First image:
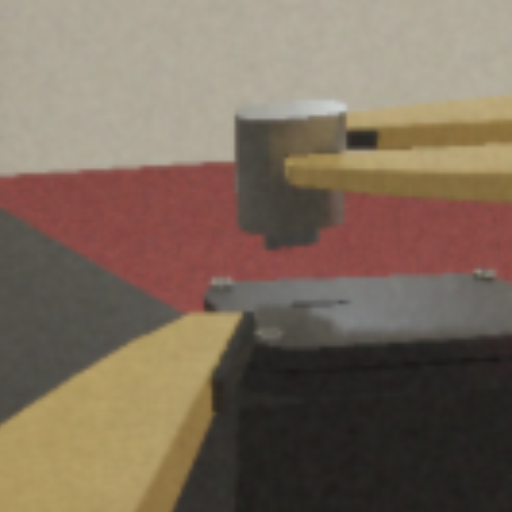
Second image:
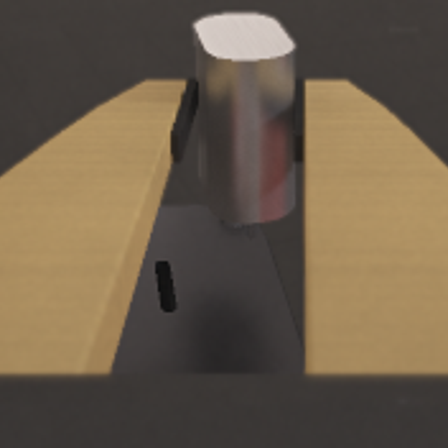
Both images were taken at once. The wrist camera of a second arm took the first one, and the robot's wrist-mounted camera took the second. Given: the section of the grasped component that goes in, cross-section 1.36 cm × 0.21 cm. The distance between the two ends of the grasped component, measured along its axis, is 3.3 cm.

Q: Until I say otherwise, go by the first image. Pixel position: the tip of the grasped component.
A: [291, 246]
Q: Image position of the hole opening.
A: [320, 303]
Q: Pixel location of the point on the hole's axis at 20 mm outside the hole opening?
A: [326, 218]
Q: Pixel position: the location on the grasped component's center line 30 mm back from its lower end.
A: [290, 123]
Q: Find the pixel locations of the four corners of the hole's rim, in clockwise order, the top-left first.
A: [289, 303], [346, 300], [350, 304], [293, 306]
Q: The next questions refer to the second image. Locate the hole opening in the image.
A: [165, 285]
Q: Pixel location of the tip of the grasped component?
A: [245, 220]
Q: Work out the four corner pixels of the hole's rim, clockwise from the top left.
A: [154, 261], [169, 260], [177, 311], [161, 312]
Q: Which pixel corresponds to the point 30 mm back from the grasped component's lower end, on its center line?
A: [243, 54]
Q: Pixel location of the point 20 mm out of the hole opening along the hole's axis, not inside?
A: [173, 181]
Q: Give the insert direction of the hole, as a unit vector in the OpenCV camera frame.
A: [-0.11, 0.94, 0.31]
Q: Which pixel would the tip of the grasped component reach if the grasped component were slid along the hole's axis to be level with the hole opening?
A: [240, 271]
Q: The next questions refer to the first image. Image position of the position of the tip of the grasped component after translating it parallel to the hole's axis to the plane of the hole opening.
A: [289, 287]
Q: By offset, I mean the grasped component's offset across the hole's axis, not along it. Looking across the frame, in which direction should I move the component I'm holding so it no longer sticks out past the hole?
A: To the right.
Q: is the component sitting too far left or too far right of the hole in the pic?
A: too far left
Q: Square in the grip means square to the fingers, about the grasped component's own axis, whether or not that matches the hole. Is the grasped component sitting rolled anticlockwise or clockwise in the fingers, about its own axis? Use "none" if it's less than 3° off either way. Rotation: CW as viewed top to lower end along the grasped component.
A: anticlockwise
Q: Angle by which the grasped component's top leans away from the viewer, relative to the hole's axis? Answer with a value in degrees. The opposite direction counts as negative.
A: -7
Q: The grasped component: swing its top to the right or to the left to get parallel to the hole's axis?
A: right
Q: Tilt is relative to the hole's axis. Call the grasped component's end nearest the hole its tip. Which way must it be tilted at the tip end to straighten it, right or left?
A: left
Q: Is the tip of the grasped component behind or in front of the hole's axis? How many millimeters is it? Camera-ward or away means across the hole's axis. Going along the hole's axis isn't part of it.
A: behind, 11.5 mm
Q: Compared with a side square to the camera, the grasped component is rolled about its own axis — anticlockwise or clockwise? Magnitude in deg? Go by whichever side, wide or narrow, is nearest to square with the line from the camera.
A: Unclear from this view: probably between 11° anticlockwise and 43° anticlockwise. I'd look again from closer, or from another side.
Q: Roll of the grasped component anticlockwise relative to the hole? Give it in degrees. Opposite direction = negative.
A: 0
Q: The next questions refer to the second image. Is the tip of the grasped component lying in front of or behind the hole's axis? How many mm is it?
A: behind, 5.5 mm
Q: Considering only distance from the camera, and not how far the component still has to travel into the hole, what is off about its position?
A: It is too far from the camera
